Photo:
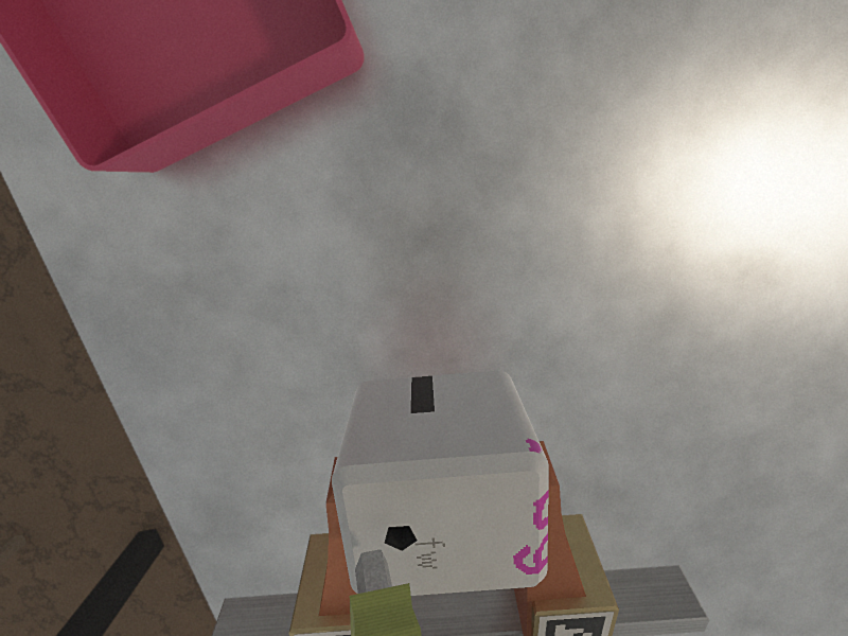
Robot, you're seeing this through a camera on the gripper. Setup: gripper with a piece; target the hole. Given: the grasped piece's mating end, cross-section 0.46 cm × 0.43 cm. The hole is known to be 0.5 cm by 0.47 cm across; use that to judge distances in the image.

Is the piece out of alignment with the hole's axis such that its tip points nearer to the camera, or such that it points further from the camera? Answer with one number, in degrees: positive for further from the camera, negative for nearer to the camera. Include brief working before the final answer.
If it were straight, the piece would be seen about 49° from end-on
It's seen about 50° from end-on
Its tail end leans 50 - 49 = 1° further from the camera, so its tip points nearer to the camera
Final answer: -1
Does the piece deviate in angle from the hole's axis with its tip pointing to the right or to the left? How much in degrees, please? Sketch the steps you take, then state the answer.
Tip at [371, 560]
10 mm back along its center line: [382, 632]
If it were straight, that would be at [362, 633]
The difference has a component of 20.2 px to the right
At about 8.48 px/mm, that's 20.2 / 8.48 = 2.4 mm
Its tail end leans asin(2.4 / 10) = 14° that way, so its tip points to the left
Final answer: 14° left
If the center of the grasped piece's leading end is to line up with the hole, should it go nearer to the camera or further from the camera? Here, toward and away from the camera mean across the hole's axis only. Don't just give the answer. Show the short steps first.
Tip at [371, 560], hole at [400, 537]
Gap along the axis ≈ 3.7 mm
Pushed straight in, it lands at [373, 539]
Its miss has a component of 3.3 px further from the camera
Scale that way ≈ 5.28 px/mm
Offset = 3.3 / 5.28 = 0.6 mm
Final answer: Nearer
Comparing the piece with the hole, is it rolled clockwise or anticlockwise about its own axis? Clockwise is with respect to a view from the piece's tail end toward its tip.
Clockwise
